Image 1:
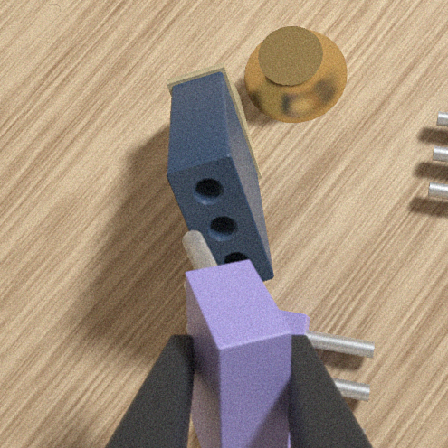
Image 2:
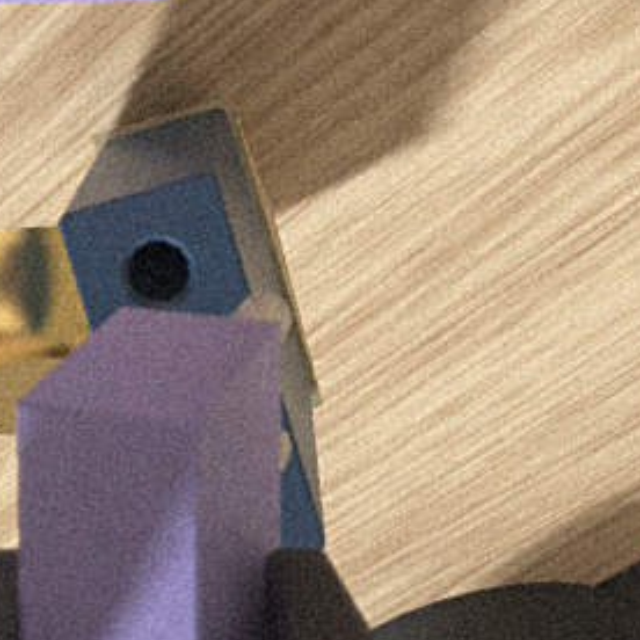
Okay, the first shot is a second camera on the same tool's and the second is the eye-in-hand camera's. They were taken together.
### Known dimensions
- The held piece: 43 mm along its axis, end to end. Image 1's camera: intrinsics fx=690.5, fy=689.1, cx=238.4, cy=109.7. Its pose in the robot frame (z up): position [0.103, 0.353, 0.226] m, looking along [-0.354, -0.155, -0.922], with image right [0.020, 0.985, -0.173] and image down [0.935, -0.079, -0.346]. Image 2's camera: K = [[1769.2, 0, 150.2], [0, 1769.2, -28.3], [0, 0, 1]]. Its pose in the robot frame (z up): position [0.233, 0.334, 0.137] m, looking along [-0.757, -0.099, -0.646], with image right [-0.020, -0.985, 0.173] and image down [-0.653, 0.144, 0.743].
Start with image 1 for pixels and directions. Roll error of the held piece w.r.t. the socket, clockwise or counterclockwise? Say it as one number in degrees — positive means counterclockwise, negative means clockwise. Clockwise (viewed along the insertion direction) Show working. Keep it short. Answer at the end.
Across its leading end, its midline runs from (184, 285) to (202, 282)
Matched to the socket, that would run from (185, 288) to (202, 280)
So it's rolled about 17° clockwise
Final answer: -17
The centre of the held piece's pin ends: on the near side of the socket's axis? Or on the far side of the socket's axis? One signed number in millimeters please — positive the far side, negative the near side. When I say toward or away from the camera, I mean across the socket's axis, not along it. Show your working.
Image 1: leading end at (193, 284), socket at (222, 228)
Image 2: leading end at (265, 445), socket at (191, 384)
Let g be the gap along the axis, d the offset away from image 1's camera, and s the offset to the right in image 1
s ≈ -7.5 mm
In image 1 it looks 12.1 mm out along the axis: 0.58 g + 0.81 d + 0.03 s = 12.1
In image 2 it looks 4.4 mm out along the axis: 0.28 g - 0.95 d + 0.14 s = 4.4
Solving: g = 20.7 mm, d = 0.4 mm
Final answer: 0.4
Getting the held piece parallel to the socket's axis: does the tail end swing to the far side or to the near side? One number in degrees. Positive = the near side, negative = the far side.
-4
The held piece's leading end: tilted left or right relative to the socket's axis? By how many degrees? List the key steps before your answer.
Leading end at (193, 284)
30 mm back along its center line: (233, 373)
If it were straight, that would be at (194, 386)
The difference has a component of 39.4 px right
At about 5.21 px/mm, that's 39.4 / 5.21 = 7.6 mm
Its tail end leans asin(7.6 / 30) = 15° that way, so its leading end points left
Final answer: Left, 15°
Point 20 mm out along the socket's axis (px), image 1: (225, 279)
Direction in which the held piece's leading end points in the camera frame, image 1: [-0.31, -0.35, 0.88]
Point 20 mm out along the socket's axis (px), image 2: (183, 445)
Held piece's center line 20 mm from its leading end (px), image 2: (203, 536)
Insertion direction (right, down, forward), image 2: [0.06, -0.05, 1.00]
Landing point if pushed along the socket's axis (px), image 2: (264, 381)
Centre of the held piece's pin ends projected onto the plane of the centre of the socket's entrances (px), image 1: (193, 231)
